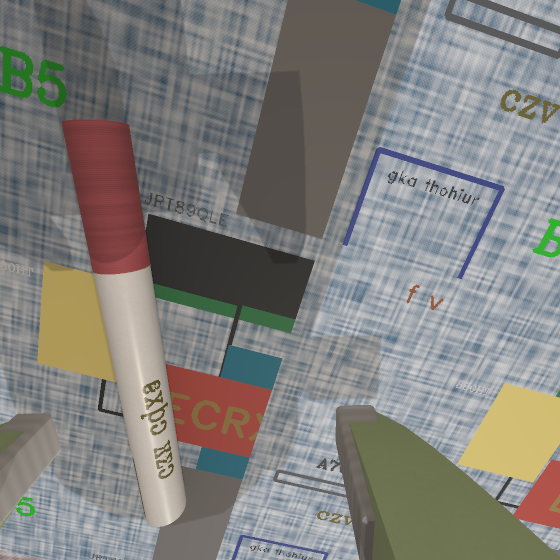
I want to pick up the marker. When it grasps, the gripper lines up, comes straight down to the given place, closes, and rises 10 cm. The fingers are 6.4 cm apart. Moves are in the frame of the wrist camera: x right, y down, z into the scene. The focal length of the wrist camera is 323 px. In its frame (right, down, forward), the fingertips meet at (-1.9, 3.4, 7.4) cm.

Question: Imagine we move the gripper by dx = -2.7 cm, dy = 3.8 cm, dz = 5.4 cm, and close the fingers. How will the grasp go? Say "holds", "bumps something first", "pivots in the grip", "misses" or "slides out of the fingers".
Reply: holds

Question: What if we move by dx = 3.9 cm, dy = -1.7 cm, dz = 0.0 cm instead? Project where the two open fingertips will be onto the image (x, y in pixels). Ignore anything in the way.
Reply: (225, 357) and (505, 349)
